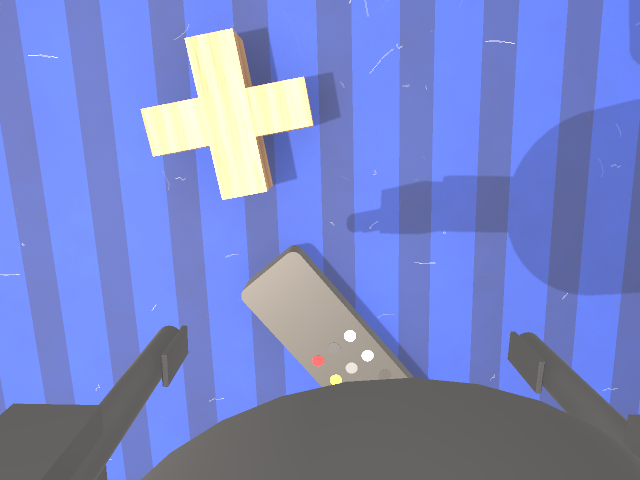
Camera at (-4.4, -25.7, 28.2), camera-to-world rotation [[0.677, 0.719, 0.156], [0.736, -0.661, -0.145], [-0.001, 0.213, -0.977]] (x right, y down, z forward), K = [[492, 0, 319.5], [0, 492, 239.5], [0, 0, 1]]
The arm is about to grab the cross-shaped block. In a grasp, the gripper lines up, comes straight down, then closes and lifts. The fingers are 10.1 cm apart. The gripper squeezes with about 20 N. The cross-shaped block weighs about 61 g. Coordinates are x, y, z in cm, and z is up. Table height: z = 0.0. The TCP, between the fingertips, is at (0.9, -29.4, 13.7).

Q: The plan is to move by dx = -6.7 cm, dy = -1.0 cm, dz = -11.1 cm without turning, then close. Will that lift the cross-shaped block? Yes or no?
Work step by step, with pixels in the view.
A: Open fingertips: (138, 174) and (333, 178)
Their height above the table: 2.6 cm
Way in: clear.
The fingers overlap it by 0.5 cm from their tips.
Width at the pads: 2.4 cm
Once gripped, the pads press on it about 10° from head-on.
Weight: about 61 g
Center of mass: (232, 118), 3.0 cm horizontally from the middle of where it's gripped
The pads can hold that.
Answer: Yes

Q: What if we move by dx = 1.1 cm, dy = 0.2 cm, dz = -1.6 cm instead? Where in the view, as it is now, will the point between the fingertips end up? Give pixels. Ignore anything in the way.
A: (370, 341)
